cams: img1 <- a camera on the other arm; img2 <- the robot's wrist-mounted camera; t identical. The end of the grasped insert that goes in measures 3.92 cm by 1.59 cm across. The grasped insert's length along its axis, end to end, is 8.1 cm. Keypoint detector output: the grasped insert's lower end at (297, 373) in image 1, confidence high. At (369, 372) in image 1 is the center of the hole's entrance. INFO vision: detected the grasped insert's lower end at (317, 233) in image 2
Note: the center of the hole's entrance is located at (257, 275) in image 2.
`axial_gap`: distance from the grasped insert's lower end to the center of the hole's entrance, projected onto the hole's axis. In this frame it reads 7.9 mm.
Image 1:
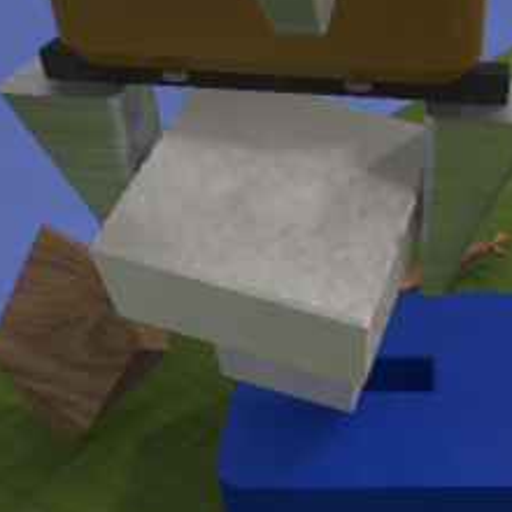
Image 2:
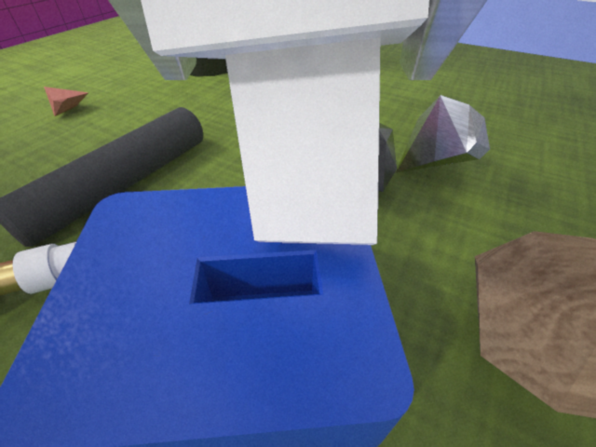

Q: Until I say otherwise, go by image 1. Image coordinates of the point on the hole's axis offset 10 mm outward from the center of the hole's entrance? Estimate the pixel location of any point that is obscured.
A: (368, 347)
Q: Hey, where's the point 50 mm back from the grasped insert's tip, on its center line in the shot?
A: (287, 271)
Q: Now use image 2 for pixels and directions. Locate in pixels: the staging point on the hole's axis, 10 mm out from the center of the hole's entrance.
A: (254, 256)
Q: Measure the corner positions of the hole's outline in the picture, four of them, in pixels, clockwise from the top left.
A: (199, 259), (313, 252), (320, 292), (192, 301)
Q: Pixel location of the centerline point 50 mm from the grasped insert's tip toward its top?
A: (306, 71)
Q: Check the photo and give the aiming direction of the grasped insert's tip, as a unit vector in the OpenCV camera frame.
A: [0.08, 0.91, 0.42]
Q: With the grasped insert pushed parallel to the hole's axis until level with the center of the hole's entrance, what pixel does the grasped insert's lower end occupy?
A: (316, 248)
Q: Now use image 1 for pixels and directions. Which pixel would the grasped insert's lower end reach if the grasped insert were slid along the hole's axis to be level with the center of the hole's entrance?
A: (298, 393)
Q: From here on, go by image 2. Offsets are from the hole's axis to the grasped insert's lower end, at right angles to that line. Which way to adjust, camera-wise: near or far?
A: Near.
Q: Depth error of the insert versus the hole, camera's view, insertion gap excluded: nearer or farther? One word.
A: farther
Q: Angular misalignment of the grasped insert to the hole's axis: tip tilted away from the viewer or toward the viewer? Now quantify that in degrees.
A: toward, 21°
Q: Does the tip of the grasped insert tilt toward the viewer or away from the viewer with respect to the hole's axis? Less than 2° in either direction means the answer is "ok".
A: toward
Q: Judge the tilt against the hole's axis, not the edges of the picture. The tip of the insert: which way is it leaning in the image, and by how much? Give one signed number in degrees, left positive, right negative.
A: -4°
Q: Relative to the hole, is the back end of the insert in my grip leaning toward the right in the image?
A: No
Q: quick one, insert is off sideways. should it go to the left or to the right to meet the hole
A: to the left
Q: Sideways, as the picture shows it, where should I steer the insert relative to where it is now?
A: Further left
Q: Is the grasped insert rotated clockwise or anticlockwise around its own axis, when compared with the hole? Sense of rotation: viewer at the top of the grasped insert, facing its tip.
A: clockwise
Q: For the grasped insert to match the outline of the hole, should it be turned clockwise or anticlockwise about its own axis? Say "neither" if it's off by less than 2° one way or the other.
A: anticlockwise
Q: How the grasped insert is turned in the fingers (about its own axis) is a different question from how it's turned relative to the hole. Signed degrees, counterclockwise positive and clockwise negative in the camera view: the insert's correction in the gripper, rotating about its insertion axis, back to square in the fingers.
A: 12°
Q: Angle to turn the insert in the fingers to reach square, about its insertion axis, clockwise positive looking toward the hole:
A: -12°
